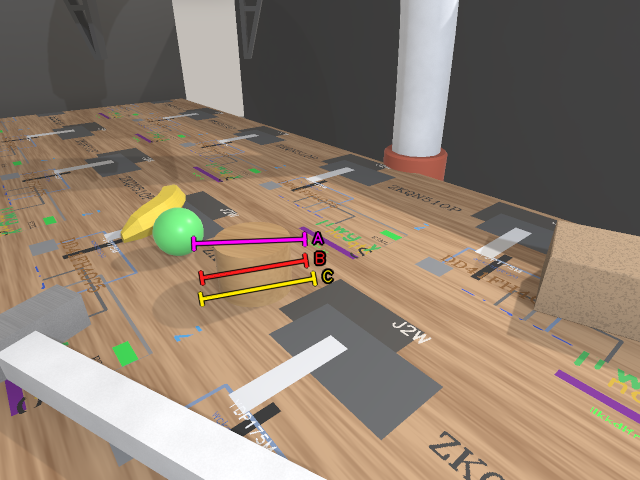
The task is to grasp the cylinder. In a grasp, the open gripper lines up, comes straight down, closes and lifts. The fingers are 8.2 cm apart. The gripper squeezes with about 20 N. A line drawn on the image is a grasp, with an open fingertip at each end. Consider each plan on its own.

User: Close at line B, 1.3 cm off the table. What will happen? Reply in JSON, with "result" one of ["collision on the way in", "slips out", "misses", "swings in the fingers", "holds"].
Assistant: {"result": "holds"}

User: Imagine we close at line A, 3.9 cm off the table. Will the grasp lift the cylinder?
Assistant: Yes
